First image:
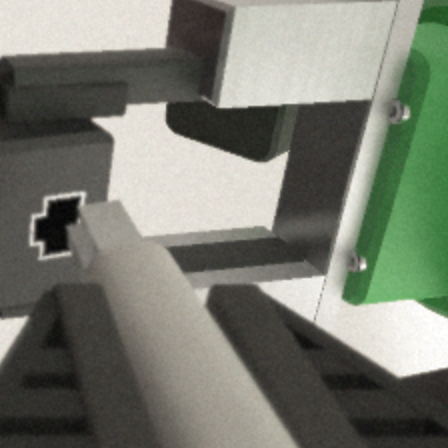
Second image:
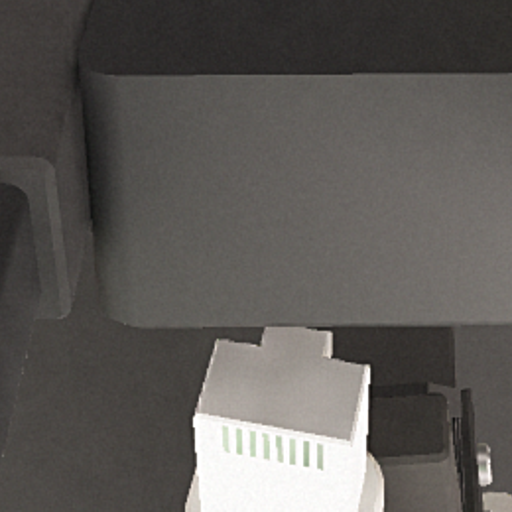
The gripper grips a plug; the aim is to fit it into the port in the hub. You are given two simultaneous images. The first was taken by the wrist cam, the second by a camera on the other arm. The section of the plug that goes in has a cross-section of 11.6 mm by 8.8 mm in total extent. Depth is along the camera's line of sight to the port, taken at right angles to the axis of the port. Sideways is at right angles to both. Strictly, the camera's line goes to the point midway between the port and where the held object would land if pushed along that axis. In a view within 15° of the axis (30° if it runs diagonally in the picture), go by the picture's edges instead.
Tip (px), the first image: (101, 233)
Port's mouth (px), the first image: (61, 225)
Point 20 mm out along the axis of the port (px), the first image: (122, 290)
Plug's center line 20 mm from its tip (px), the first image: (140, 309)
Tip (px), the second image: (282, 388)
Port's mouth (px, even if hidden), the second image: (365, 244)
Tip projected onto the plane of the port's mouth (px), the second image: (279, 245)
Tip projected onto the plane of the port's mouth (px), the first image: (64, 196)
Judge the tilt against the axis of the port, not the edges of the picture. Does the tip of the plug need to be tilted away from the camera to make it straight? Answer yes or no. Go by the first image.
no
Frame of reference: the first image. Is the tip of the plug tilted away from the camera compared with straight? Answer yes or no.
yes
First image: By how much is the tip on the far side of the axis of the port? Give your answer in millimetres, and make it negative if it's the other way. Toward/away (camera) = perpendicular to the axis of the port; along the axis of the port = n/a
-4.4
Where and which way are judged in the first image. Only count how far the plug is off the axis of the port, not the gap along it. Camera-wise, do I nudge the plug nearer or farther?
farther
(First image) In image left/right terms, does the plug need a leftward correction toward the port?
Yes
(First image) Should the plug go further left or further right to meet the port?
left
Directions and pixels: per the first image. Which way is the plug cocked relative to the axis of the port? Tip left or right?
Right
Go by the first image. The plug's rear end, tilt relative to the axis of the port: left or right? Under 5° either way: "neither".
Left
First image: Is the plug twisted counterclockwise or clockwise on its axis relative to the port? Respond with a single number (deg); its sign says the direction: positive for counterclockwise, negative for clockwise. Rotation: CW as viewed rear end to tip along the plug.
11
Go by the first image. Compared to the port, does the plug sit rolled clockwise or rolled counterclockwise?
Counterclockwise
